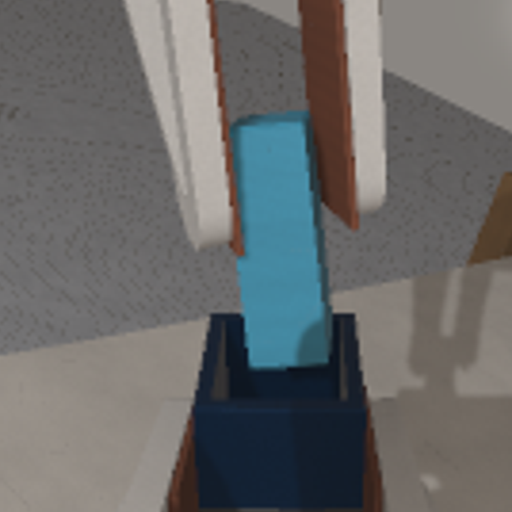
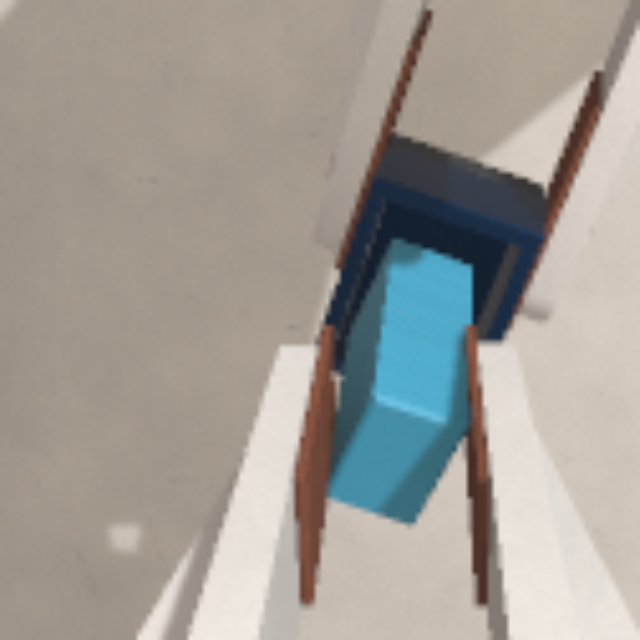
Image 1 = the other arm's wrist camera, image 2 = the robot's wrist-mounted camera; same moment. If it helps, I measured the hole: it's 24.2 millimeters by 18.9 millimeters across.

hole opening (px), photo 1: (281, 356)
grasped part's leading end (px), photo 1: (294, 348)
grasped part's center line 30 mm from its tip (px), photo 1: (271, 148)
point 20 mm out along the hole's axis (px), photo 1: (279, 233)
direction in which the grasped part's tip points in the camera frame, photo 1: [0.10, 0.98, 0.19]
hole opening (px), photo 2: (423, 303)
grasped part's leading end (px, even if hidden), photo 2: (410, 298)
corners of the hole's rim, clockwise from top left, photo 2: (385, 199), (521, 247), (460, 401), (330, 356)
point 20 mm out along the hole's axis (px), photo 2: (408, 366)
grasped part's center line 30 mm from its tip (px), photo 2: (396, 441)
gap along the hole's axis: 1.8 mm
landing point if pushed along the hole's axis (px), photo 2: (411, 293)
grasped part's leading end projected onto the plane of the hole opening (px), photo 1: (294, 359)
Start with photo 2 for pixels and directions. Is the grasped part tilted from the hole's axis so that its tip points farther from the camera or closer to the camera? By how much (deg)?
closer, 10 degrees
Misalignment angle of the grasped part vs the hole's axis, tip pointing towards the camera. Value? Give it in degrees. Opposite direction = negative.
+10
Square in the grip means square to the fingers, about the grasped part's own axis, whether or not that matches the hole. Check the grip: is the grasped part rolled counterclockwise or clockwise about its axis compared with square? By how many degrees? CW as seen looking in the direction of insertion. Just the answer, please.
clockwise, 22 degrees
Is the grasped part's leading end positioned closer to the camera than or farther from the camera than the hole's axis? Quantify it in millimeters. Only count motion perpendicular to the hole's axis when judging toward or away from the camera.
closer, 1.0 mm
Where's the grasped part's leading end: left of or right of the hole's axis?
left
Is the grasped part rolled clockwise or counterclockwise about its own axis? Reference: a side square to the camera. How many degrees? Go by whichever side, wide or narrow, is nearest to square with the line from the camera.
clockwise, 17 degrees
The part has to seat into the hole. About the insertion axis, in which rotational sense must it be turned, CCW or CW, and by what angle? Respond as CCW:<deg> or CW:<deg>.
CCW:4
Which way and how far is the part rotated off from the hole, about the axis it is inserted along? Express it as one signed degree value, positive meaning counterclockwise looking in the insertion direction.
-4°
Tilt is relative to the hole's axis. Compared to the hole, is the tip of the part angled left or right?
Left.
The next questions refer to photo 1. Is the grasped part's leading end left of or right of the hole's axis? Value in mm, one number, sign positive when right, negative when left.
+2.0
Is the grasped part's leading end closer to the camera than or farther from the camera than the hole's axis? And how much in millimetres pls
closer, 0.8 mm
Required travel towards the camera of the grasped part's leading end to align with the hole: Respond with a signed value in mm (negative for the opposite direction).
-0.8
